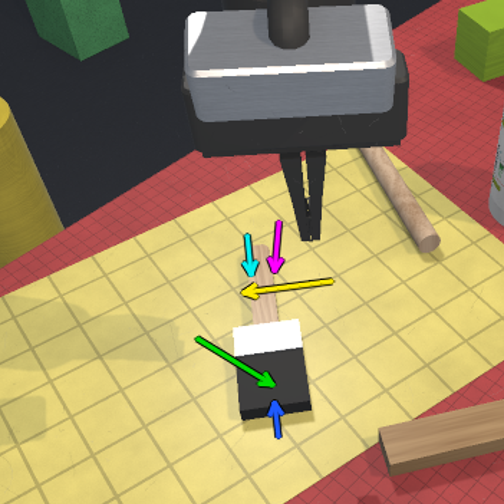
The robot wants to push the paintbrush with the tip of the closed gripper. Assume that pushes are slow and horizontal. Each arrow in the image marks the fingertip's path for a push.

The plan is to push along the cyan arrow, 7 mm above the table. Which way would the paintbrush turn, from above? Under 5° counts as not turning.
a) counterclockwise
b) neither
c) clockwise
b
